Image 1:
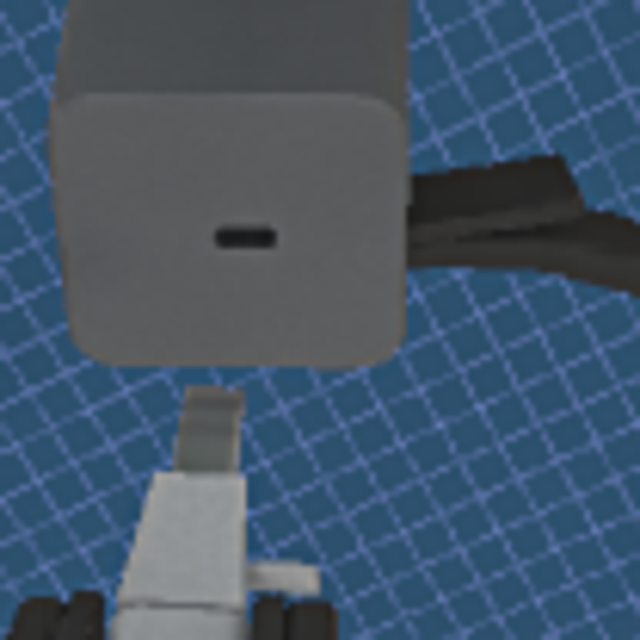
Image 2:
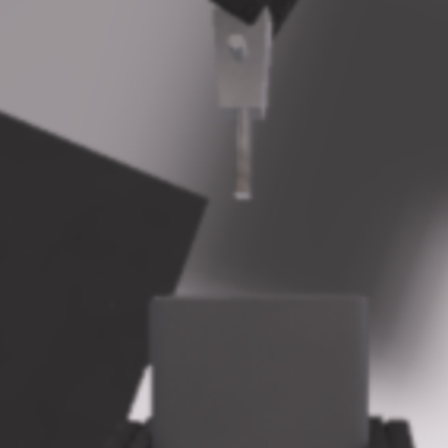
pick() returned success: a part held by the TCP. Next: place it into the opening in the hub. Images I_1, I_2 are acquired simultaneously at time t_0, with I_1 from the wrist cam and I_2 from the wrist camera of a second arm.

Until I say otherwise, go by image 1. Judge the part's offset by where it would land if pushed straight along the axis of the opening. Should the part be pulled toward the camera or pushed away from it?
pulled
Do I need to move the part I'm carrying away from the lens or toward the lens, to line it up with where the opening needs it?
I need to move it toward the lens.
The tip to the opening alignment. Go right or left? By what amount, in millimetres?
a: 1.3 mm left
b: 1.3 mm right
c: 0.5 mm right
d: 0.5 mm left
b
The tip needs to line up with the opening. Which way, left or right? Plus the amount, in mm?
1.3 mm right
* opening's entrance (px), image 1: (245, 238)
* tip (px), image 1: (215, 395)
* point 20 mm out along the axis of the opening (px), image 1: (231, 429)
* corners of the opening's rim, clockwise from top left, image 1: (212, 227), (277, 227), (278, 249), (214, 248)
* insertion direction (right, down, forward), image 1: [0.03, -0.73, 0.68]
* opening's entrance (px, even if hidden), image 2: (266, 302)
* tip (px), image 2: (242, 196)
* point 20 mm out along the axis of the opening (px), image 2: (265, 140)
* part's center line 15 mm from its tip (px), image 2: (242, 77)
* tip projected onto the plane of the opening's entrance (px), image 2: (243, 303)
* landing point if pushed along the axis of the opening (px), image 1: (225, 269)
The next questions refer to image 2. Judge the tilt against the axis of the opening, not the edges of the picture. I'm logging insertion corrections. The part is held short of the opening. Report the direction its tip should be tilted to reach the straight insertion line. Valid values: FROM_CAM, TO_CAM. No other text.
FROM_CAM
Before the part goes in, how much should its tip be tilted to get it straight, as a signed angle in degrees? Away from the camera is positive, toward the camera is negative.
+2°
